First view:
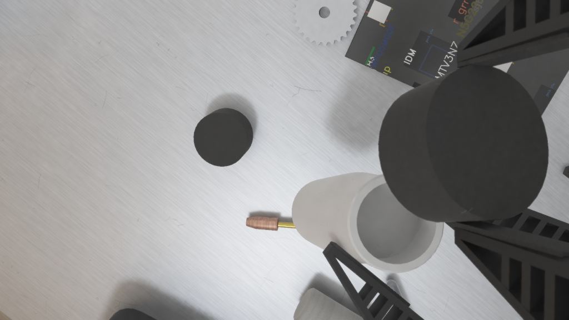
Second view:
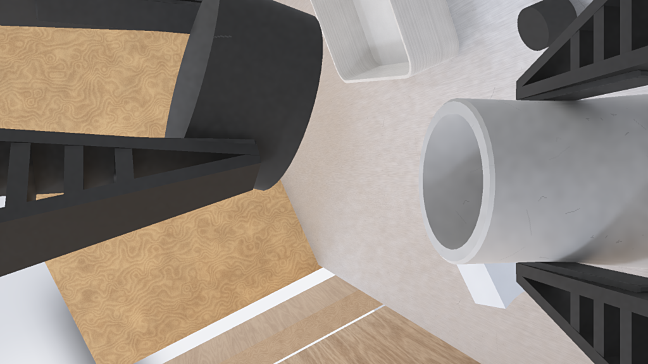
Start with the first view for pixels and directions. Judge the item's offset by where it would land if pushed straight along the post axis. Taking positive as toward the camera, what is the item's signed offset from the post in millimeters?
-2 mm

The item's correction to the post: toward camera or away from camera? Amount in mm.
Toward camera, 2 mm.

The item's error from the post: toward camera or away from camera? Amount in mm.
Away from camera, 2 mm.

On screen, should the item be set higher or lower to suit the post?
lower

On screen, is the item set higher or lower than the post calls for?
higher

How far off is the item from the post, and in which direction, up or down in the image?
20 mm up

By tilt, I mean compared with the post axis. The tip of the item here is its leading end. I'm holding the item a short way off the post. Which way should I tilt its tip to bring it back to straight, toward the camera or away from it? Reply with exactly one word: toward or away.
away

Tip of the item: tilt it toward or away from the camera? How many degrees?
Away, 16°

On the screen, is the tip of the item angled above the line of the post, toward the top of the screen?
No

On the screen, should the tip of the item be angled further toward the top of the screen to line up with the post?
Yes
